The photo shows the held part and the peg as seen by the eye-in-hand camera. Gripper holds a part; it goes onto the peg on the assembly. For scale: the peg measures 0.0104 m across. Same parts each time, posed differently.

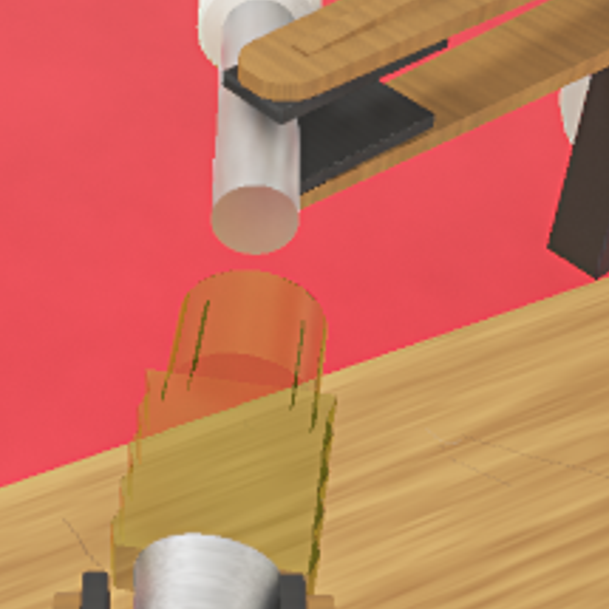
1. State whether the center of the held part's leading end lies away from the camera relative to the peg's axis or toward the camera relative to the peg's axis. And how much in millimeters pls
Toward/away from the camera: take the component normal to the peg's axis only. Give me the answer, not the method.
away, 0.3 mm
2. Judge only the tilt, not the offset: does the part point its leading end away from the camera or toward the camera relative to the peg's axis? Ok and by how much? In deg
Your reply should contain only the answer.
toward, 4 degrees
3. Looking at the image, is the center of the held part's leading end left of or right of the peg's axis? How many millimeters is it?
right, 0.1 mm
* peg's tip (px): x=254, y=220
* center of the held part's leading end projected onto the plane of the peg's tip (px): x=255, y=222
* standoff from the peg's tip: 17.8 mm

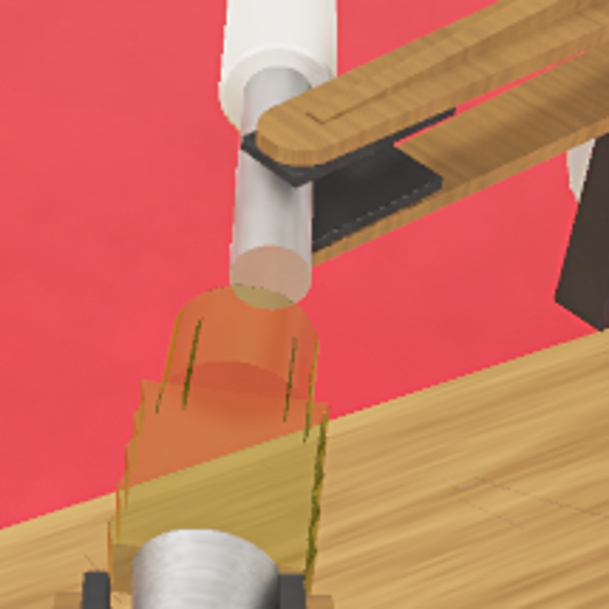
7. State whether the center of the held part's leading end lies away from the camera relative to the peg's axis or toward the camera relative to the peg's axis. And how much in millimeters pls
toward, 9.1 mm
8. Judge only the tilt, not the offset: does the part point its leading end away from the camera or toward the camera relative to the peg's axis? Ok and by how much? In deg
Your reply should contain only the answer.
0 degrees
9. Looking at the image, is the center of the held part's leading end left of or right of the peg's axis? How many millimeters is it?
left, 2.6 mm
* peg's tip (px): x=270, y=277
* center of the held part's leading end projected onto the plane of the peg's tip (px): x=252, y=219
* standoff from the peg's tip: 22.6 mm

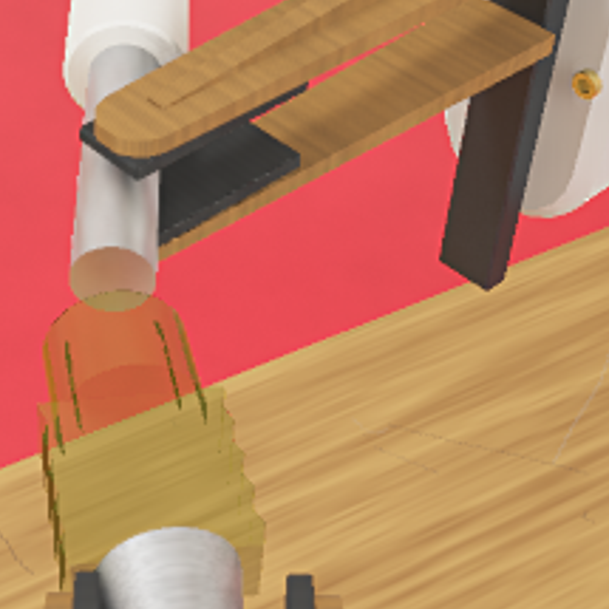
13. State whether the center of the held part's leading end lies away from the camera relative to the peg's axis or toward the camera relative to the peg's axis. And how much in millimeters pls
toward, 2.1 mm
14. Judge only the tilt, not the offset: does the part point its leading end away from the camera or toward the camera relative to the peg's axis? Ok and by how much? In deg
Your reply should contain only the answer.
away, 5 degrees
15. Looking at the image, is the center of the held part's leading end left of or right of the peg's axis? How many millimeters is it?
right, 0.7 mm
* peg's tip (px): x=112, y=279
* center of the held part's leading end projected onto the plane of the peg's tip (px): x=119, y=267
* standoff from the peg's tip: 13.4 mm

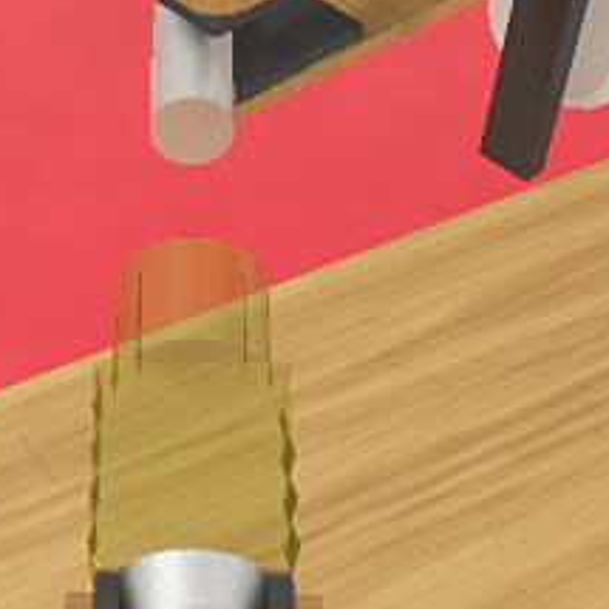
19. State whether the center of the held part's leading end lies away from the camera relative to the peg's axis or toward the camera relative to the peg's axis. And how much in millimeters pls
toward, 3.9 mm
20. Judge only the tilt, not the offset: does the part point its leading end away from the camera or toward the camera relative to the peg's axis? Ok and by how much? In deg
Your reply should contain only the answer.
toward, 12 degrees
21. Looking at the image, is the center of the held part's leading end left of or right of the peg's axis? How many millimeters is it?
0.0 mm
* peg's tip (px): x=192, y=131
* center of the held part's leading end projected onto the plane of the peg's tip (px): x=192, y=105
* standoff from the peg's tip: 31.0 mm

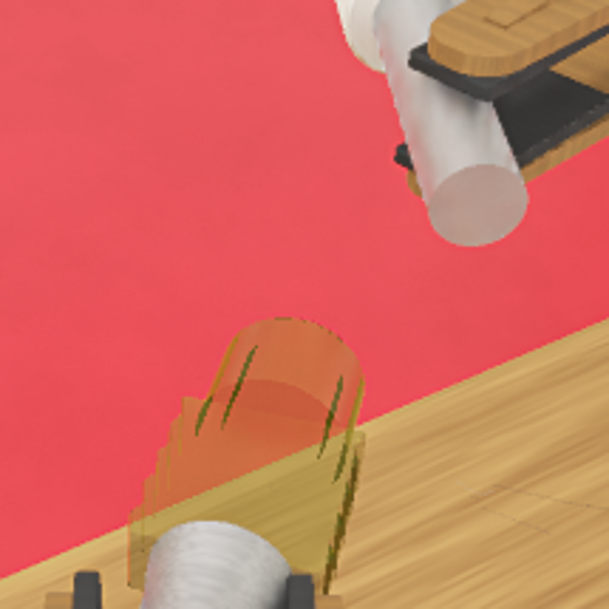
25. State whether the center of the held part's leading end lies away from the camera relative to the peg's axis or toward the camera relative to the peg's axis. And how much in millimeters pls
away, 15.3 mm
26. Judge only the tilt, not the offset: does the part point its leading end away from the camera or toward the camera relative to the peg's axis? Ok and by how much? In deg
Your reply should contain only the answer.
away, 10 degrees
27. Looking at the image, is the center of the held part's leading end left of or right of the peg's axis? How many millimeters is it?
left, 23.7 mm
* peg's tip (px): x=478, y=206
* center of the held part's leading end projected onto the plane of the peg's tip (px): x=290, y=362
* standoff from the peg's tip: 2.6 mm

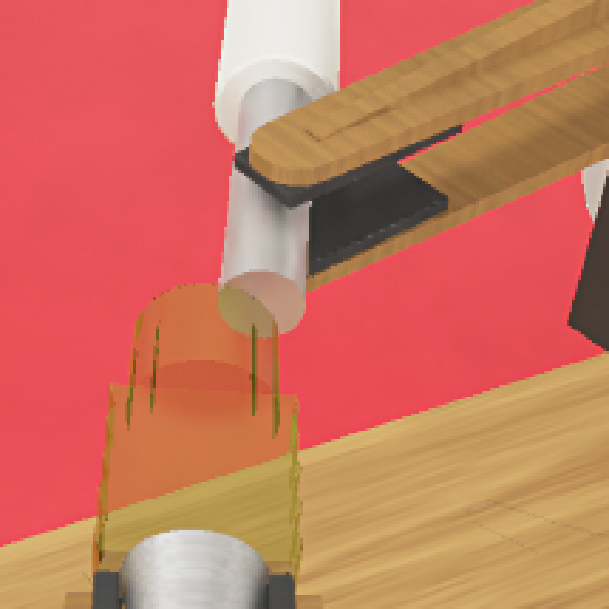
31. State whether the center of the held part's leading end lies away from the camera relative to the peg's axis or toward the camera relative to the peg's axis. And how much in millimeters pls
toward, 4.3 mm
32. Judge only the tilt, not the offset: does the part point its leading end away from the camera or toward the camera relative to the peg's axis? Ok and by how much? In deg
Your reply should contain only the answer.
0 degrees
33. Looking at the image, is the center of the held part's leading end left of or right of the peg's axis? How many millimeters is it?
left, 5.9 mm
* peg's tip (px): x=261, y=304
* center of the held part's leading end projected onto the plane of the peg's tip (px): x=214, y=272
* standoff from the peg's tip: 11.8 mm
